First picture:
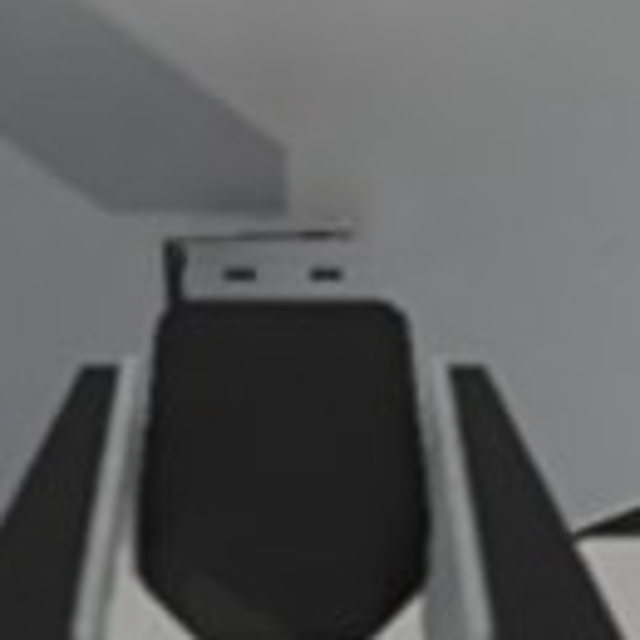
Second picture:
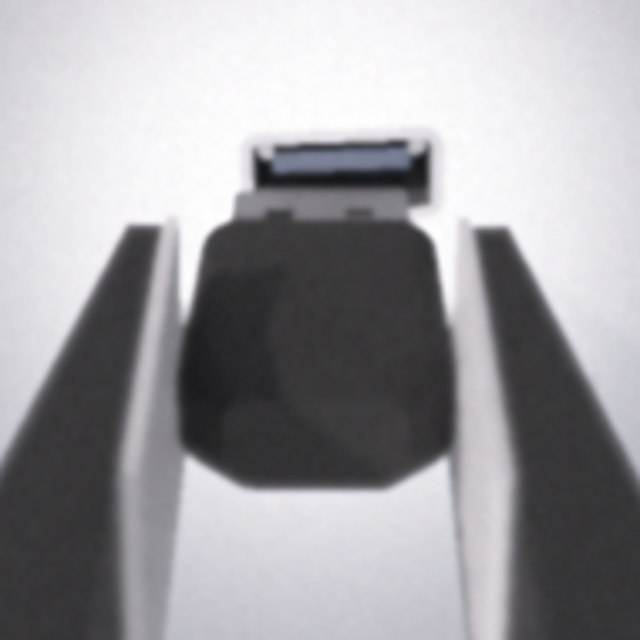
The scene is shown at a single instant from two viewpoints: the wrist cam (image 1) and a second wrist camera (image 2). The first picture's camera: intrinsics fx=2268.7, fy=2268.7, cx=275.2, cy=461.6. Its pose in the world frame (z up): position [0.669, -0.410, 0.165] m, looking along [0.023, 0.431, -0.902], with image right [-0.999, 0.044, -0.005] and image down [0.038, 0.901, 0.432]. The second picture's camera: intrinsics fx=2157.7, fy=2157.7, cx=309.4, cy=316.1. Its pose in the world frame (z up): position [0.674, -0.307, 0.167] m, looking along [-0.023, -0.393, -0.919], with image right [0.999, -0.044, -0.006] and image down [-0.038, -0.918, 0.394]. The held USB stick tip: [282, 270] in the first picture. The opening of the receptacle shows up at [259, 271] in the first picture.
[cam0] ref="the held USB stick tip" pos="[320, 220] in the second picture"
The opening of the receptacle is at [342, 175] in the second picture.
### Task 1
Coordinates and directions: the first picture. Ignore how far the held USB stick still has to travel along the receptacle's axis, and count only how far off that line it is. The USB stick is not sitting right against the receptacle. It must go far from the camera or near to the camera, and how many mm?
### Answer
Far from the camera, by 1.8 mm.
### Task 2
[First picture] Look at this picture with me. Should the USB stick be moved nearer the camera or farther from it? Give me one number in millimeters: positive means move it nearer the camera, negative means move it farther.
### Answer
-1.8 mm
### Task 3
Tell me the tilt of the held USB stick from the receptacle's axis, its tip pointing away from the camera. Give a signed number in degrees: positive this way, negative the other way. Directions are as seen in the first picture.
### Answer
-4
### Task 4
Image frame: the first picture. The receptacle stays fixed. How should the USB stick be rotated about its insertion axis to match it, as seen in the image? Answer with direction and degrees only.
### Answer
counterclockwise 3 degrees
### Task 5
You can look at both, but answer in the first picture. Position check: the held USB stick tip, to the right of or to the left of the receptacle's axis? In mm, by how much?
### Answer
Right, 1.5 mm
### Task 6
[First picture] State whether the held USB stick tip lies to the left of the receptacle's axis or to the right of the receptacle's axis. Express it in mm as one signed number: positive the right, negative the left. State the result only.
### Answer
1.5
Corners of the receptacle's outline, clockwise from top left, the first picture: [160, 237], [354, 230], [356, 304], [165, 311]
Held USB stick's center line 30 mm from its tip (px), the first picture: [283, 507]
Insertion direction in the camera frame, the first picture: [0.00, -0.43, 0.90]
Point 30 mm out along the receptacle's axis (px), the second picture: [346, 350]
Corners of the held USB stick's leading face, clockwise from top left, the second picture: [232, 188], [408, 189], [406, 252], [232, 251]
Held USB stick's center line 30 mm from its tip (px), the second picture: [316, 378]
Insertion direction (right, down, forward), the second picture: [0.01, -0.39, 0.92]
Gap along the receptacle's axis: 4.4 mm
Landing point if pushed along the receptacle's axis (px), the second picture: [320, 198]
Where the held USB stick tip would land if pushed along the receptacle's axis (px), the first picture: [282, 246]
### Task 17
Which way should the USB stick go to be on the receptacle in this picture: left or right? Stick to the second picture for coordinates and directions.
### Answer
right
